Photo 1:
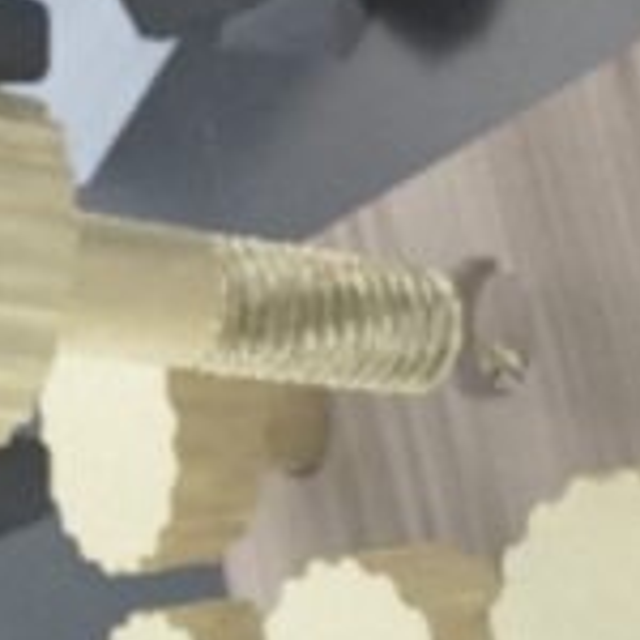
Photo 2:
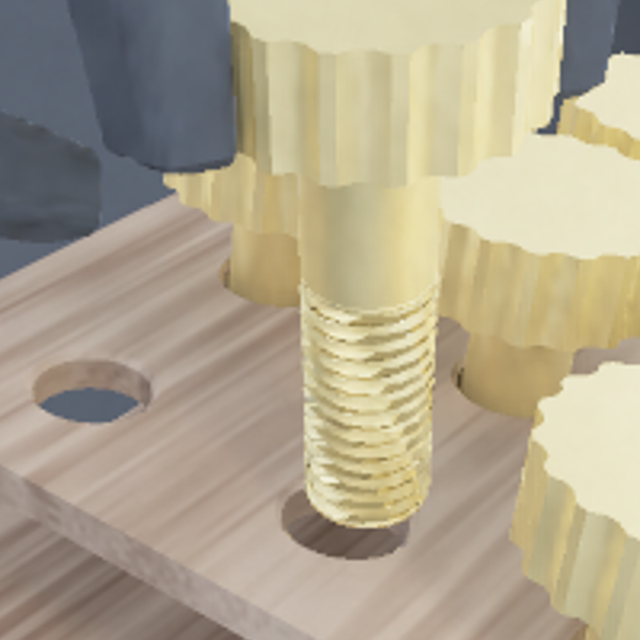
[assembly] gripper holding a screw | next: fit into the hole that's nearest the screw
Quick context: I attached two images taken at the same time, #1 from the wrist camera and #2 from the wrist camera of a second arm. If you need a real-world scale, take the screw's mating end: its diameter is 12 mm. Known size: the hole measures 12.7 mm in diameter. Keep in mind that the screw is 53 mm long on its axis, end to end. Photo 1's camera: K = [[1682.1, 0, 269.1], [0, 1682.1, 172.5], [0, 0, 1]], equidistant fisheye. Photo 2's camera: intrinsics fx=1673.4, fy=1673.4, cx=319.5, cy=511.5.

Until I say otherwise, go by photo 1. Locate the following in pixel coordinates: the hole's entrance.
(482, 330)
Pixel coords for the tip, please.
(425, 332)
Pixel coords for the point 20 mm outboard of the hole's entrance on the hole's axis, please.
(307, 343)
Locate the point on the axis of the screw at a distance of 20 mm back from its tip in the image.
(242, 307)
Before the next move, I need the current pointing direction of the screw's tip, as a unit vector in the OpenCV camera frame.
[0.84, 0.16, 0.52]
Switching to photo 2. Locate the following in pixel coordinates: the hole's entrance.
(346, 514)
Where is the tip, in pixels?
(367, 488)
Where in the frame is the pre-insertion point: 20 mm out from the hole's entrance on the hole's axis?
(370, 339)
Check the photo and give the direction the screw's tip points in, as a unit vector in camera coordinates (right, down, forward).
[0.01, 0.72, 0.70]
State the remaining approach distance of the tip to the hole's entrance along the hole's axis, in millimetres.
4.8 mm
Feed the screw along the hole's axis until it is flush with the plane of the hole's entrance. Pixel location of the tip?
(361, 528)
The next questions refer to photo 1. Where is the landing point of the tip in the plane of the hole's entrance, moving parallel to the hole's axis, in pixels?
(464, 329)
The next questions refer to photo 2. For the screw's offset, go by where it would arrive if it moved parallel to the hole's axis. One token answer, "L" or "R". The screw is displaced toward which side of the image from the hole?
R
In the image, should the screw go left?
Yes
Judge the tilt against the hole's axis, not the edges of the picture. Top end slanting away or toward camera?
toward
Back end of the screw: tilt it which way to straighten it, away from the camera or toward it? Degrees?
Away from the camera, 7.7°
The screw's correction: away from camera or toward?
Away from the camera.
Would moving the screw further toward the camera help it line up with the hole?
No
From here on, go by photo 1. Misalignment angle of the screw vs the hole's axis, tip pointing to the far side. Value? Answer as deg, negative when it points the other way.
-1.1
